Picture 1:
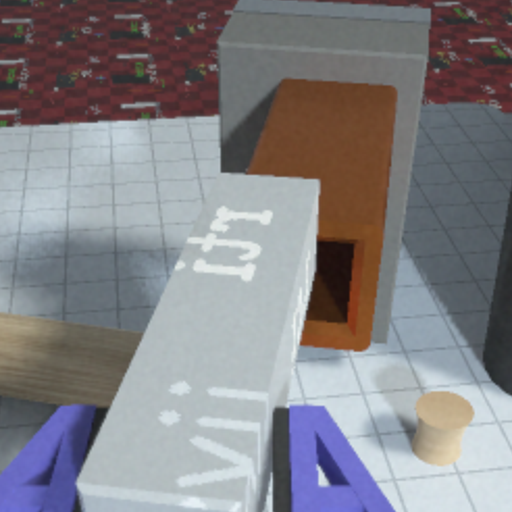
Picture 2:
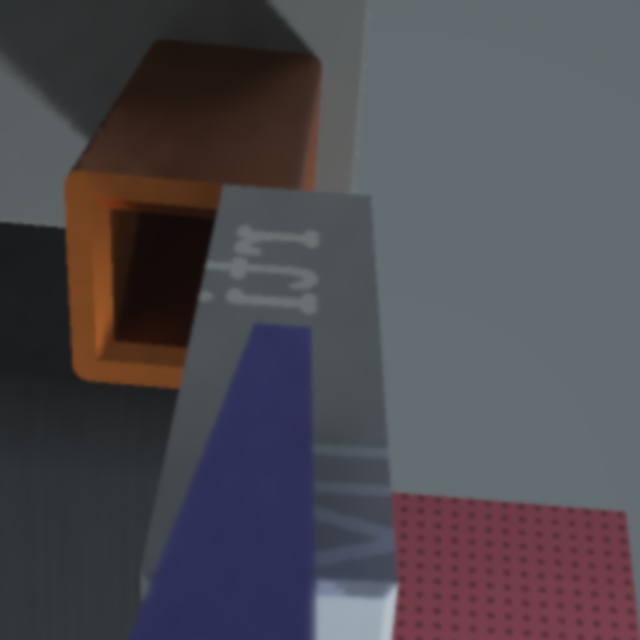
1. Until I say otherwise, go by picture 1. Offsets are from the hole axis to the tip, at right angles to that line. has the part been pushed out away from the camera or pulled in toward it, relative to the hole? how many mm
pulled in toward the camera, 13.1 mm
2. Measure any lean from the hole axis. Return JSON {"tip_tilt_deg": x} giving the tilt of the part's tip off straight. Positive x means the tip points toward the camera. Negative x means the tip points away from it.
{"tip_tilt_deg": -2}
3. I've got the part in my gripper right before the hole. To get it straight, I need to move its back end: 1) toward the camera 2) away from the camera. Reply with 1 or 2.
2
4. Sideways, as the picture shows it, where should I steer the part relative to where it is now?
Further right
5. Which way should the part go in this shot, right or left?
It should go right.
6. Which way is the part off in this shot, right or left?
It's off to the left.
